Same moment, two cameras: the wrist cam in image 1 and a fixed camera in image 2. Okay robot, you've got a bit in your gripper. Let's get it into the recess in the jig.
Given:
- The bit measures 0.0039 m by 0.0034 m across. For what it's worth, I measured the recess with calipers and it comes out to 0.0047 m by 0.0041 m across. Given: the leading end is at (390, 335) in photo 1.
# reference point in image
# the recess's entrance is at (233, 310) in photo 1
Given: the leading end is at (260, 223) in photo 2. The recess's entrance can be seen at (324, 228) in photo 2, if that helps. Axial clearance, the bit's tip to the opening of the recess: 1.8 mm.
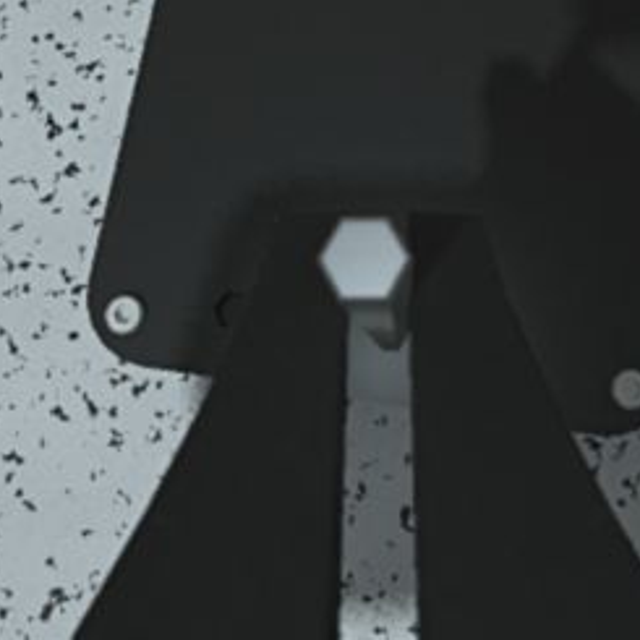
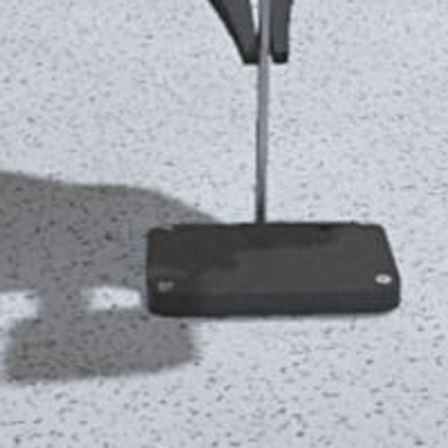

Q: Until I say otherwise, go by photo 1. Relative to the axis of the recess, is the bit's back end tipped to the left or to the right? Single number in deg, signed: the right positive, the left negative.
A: -1.1

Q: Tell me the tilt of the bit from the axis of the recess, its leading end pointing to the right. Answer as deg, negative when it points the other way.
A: 1.1

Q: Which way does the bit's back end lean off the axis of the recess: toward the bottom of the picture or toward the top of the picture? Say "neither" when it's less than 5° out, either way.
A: neither

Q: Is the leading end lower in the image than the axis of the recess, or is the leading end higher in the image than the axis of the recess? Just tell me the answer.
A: lower

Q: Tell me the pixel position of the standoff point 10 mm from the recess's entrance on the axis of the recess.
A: (219, 305)

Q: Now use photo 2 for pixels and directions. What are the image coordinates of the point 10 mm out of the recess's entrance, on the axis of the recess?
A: (324, 196)

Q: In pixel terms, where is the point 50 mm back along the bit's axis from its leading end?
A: (263, 59)

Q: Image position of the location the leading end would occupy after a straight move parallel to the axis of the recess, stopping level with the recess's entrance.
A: (260, 229)

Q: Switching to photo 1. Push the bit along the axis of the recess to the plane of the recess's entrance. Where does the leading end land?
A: (390, 336)

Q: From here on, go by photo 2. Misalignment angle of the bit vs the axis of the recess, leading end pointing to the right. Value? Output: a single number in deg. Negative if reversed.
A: -1.2

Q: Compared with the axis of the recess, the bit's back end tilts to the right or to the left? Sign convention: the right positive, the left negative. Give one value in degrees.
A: 1.2
